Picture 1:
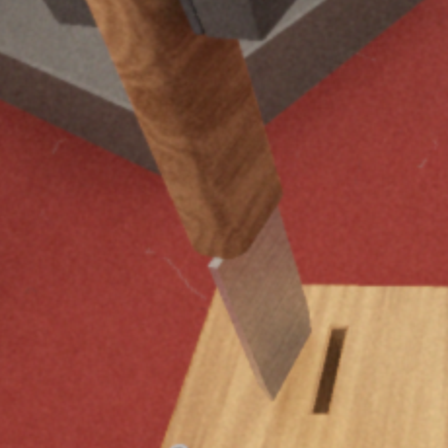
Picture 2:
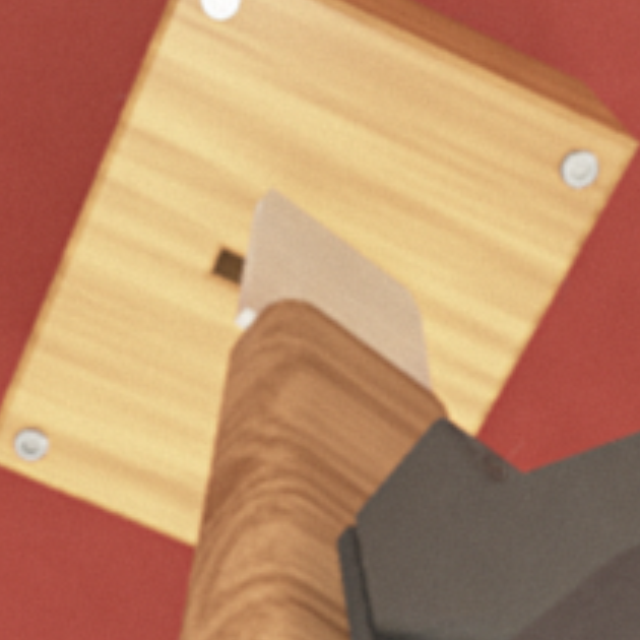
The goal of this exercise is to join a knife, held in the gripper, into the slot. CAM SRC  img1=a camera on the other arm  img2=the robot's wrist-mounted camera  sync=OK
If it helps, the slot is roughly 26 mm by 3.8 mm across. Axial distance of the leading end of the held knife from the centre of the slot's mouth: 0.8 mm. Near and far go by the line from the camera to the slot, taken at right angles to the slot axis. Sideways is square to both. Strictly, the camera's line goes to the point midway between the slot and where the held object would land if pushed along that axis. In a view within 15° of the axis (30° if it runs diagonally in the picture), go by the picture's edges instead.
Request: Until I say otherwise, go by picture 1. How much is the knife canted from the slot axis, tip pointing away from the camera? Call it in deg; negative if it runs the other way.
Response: 1.0
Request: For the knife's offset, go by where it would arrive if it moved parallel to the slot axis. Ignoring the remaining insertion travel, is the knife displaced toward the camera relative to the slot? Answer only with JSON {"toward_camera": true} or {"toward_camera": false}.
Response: {"toward_camera": false}
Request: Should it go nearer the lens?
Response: Yes
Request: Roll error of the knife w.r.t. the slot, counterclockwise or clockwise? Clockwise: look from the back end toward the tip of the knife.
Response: Clockwise
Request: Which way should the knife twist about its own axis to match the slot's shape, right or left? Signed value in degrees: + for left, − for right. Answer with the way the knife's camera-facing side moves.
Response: -12.6
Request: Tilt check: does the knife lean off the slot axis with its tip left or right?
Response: Left
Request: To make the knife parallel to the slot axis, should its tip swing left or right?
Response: Right
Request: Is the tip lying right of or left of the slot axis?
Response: Left
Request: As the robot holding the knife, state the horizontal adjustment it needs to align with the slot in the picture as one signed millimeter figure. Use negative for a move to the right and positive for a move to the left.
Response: -8.1 mm
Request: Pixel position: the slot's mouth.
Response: [329, 367]
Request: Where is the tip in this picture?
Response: [291, 365]
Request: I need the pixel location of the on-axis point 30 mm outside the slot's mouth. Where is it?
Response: [299, 284]
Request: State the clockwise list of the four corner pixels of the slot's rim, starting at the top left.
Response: [331, 326], [346, 326], [327, 412], [311, 412]
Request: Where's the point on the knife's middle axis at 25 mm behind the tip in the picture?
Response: [267, 296]
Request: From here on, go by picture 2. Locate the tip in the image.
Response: [339, 241]
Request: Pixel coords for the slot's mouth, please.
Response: [308, 303]
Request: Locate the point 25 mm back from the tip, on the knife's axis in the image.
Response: [339, 310]
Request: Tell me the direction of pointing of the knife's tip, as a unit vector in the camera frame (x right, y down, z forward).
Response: [0.06, -0.45, 0.89]
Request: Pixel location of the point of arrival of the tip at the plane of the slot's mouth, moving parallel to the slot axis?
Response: [339, 239]
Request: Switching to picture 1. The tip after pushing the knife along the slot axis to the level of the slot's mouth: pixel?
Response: [292, 367]
